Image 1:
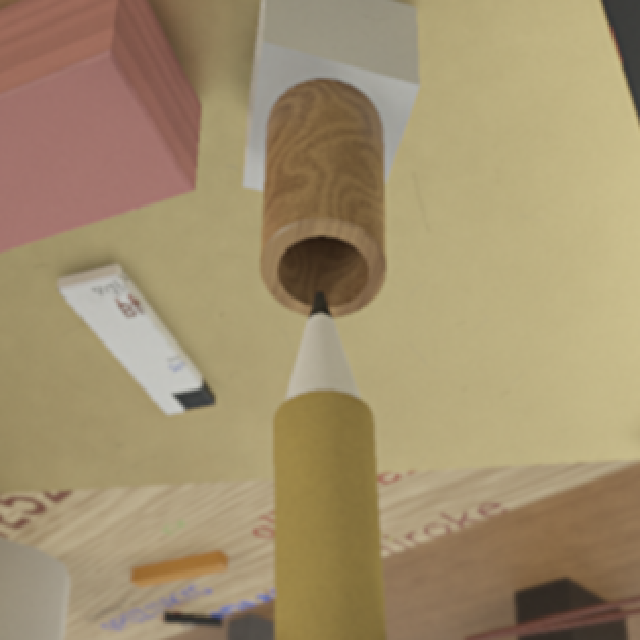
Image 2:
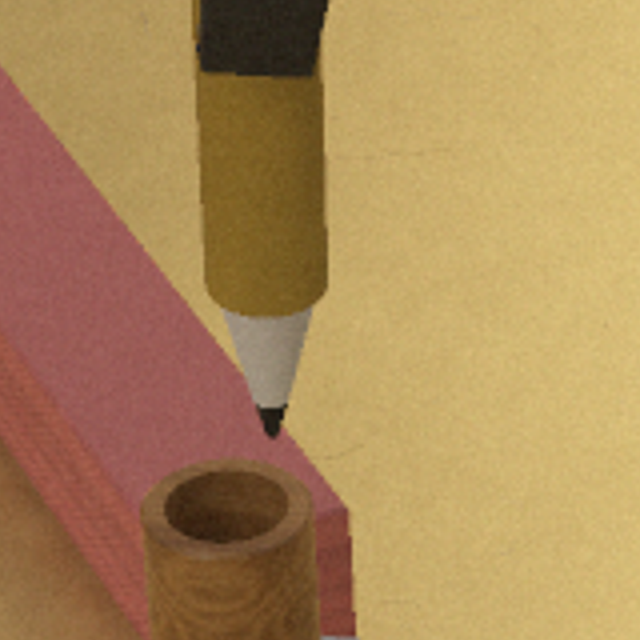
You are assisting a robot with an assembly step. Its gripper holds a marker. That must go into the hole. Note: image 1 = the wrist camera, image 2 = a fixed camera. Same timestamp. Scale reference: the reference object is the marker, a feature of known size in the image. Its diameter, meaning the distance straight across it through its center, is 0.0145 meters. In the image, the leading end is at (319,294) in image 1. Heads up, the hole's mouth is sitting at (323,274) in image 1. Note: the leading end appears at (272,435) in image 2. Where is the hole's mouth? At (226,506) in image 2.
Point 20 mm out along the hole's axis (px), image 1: (322,376)
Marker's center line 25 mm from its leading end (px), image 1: (324,434)
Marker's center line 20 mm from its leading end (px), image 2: (267,302)
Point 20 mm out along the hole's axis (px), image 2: (217,372)
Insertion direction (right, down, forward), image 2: [-0.05, 0.79, 0.61]
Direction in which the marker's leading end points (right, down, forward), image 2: [-0.08, 0.77, 0.63]
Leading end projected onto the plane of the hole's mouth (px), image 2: (276,500)
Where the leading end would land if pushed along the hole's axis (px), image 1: (320,243)
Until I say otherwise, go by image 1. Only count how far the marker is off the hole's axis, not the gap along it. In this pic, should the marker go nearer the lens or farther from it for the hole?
Farther
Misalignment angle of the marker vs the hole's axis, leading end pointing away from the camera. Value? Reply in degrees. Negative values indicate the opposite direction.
1
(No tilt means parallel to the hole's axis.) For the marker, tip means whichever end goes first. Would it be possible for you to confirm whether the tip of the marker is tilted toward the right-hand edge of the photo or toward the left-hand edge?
It is tilted toward the left-hand edge.
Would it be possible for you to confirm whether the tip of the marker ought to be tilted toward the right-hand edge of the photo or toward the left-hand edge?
It ought to be tilted toward the right-hand edge.
